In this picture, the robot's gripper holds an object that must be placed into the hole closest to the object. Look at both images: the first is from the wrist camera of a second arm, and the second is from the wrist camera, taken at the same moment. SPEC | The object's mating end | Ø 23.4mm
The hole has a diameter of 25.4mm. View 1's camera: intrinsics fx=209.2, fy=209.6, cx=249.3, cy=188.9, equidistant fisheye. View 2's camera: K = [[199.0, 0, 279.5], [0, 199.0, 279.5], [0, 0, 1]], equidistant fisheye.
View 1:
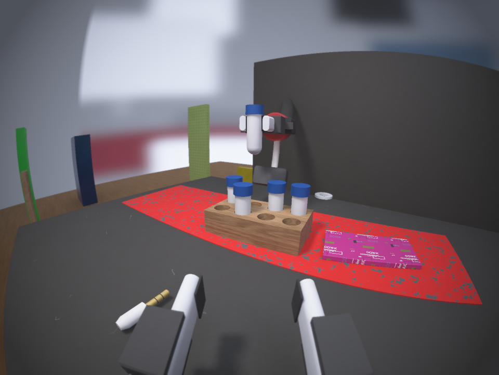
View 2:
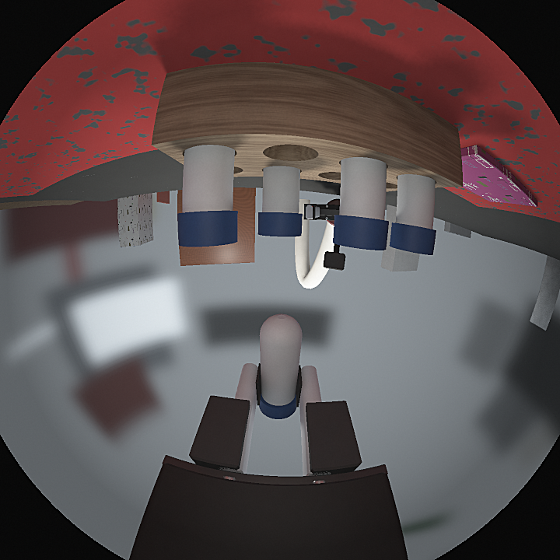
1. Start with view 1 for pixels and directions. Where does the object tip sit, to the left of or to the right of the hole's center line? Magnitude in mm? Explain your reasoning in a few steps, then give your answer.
Tip at (254, 154), hole at (254, 204)
Gap along the axis ≈ 80.9 mm
Pushed straight in, it lands at (253, 204)
Its miss has a component of 0.8 px to the left
Scale that way ≈ 0.61 px/mm
Offset = 0.8 / 0.61 = 1.3 mm
Answer: Left, 1.3 mm
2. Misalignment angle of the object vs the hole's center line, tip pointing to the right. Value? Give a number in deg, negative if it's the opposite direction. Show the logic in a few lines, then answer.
Tip at (254, 154)
50 mm back along its center line: (254, 122)
If it were straight, that would be at (254, 122)
The difference has a component of 0.0 px to the left
At about 0.66 px/mm, that's 0.0 / 0.66 = 0.0 mm
Its tail end leans asin(0.0 / 50) = 0° that way
Answer: 0
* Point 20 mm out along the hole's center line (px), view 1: (254, 192)
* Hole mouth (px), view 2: (290, 153)
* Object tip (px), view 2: (281, 316)
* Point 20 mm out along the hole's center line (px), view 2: (289, 194)
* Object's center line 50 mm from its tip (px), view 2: (278, 382)
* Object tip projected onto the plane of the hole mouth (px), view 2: (287, 153)
